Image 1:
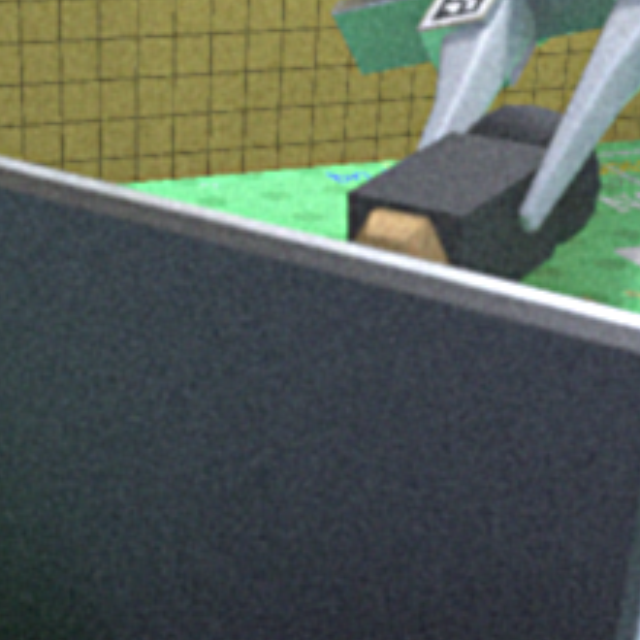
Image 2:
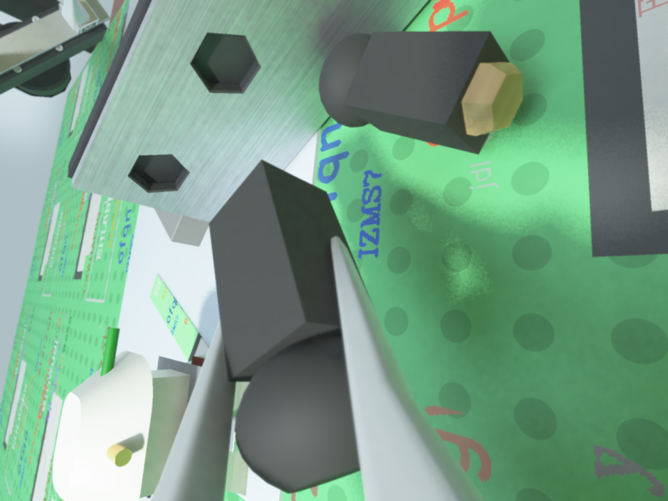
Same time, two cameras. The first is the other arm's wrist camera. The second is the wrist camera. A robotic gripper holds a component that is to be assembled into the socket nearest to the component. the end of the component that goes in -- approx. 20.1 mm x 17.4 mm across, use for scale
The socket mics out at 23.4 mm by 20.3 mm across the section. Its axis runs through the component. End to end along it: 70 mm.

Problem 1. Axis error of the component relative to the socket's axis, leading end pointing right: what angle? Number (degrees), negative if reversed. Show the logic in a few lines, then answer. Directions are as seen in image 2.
Leading end at (264, 189)
50 mm back along its center line: (308, 361)
If it were straight, that would be at (319, 362)
The difference has a component of 9.7 px left
At about 5.0 px/mm, that's 9.7 / 5.0 = 1.9 mm
Its back end leans asin(1.9 / 50) = 2° that way, so its leading end points right
=> +2
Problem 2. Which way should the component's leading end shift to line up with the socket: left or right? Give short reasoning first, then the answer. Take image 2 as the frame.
Leading end at (264, 189), socket at (226, 65)
Gap along the axis ≈ 61.4 mm
Pushed straight in, it lands at (225, 68)
Its miss has a component of 2.0 px left
Scale that way ≈ 2.8 px/mm
Offset = 2.0 / 2.8 = 0.7 mm
=> Right
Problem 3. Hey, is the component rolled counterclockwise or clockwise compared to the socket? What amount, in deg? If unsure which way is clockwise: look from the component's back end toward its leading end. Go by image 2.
1 deg clockwise
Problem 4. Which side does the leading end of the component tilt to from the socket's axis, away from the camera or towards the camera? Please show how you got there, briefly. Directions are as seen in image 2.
If it were straight, the component would be seen about 47° from end-on
It's seen about 44° from end-on
Its back end leans 47 - 44 = 3° towards the camera, so its leading end points away from the camera
=> Away
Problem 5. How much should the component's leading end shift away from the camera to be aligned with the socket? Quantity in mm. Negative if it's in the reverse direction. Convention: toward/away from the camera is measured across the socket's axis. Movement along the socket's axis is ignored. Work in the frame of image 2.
-0.9
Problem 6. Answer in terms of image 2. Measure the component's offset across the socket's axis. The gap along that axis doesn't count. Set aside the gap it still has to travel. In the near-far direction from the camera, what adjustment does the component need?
Move it nearer the camera.
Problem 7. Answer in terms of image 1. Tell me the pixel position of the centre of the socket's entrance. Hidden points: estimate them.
(179, 373)
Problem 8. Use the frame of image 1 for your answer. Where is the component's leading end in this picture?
(383, 271)
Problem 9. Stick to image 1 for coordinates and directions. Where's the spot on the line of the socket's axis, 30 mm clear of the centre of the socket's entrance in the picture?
(284, 318)
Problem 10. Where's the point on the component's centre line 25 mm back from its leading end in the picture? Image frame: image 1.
(448, 229)
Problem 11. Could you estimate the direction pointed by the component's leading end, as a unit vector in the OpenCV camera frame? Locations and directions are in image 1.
[-0.52, 0.44, -0.73]
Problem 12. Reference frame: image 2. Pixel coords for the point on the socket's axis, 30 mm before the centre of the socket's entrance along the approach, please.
(243, 116)
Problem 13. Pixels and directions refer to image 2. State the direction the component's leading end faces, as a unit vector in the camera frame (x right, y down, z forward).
[-0.29, -0.78, 0.55]
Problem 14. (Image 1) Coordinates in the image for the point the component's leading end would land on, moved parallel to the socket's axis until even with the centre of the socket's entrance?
(185, 376)
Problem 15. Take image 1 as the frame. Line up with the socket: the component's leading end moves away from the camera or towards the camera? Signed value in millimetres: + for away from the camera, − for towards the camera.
+0.8
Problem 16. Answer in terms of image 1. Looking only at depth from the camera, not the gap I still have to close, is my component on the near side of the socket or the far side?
It's on the near side.
